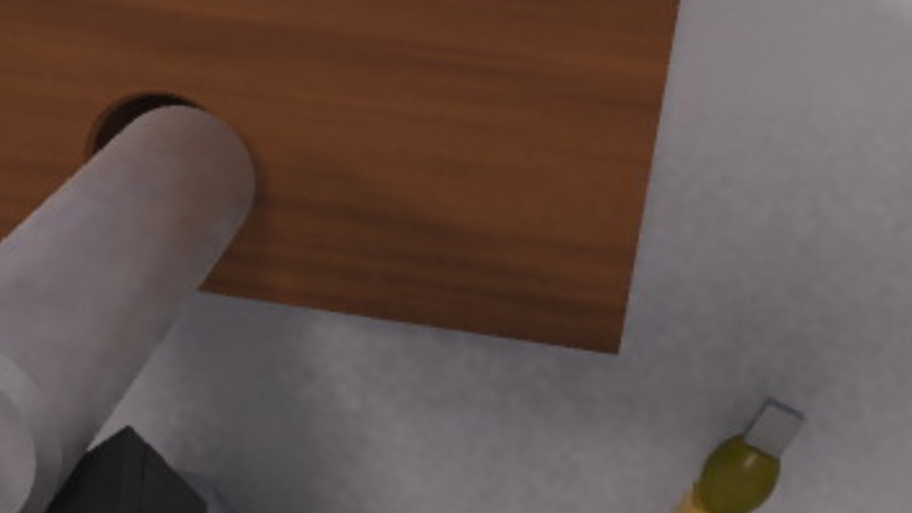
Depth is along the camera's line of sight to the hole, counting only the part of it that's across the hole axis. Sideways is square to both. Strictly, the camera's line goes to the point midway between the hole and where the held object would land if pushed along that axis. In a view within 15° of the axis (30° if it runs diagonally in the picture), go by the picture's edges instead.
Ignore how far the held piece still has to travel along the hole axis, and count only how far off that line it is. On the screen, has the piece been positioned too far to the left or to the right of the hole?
It has been positioned too far to the right.
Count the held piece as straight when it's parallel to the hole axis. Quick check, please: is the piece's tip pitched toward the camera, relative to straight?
No
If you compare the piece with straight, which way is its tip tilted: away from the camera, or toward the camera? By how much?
Away from the camera, 11 degrees
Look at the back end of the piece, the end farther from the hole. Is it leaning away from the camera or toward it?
Toward it
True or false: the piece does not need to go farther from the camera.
False
